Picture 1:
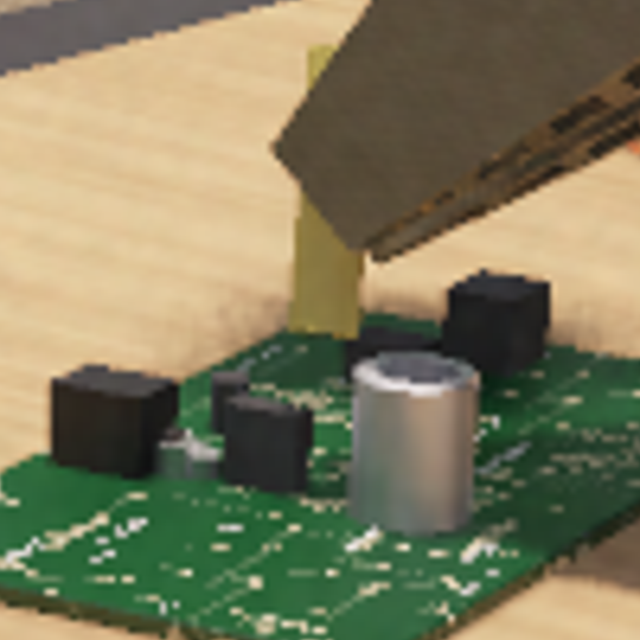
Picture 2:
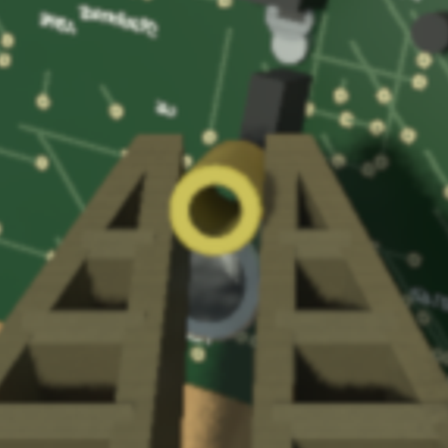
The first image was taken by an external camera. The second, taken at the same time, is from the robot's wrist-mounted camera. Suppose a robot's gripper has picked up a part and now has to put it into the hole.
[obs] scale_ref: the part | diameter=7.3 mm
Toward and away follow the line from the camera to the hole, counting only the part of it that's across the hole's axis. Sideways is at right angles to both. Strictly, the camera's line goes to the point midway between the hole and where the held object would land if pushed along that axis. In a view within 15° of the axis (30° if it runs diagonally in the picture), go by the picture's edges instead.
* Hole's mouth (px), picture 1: (417, 370)
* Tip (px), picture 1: (323, 334)
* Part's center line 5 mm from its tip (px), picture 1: (326, 285)
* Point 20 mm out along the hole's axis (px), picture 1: (427, 177)
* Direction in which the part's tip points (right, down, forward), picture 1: [-0.08, 1.00, -0.05]
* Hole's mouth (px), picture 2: (205, 280)
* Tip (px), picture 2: (236, 177)
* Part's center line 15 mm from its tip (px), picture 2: (226, 192)
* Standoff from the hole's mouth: 1.4 mm
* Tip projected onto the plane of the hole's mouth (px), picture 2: (242, 175)
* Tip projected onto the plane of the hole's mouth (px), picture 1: (322, 347)
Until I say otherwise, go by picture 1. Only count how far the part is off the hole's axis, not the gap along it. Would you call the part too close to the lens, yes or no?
No
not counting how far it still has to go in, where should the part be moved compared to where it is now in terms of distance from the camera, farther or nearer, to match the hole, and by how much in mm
nearer, 6.5 mm
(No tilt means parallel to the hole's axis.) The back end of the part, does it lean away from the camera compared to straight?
Yes
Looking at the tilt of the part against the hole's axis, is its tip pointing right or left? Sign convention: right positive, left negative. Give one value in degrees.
-1
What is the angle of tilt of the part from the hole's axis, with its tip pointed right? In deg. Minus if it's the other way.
-1
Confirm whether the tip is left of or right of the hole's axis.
Left
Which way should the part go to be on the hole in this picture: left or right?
right
